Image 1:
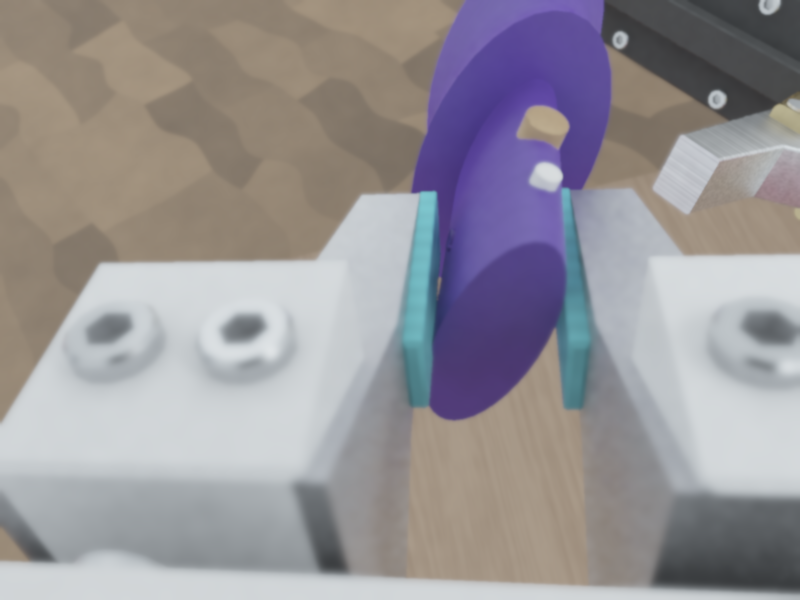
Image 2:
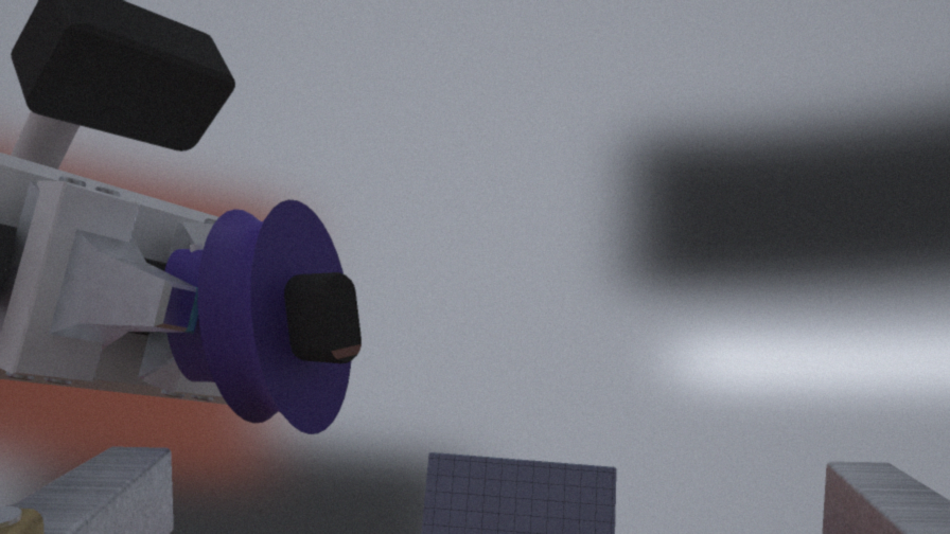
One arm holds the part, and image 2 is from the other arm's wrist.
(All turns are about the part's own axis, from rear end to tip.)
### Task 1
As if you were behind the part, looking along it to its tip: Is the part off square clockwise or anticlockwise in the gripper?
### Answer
clockwise

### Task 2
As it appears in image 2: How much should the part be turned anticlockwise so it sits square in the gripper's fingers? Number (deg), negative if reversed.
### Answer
-19.4

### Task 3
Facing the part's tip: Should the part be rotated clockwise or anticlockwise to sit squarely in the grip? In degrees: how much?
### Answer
clockwise, 19.4°
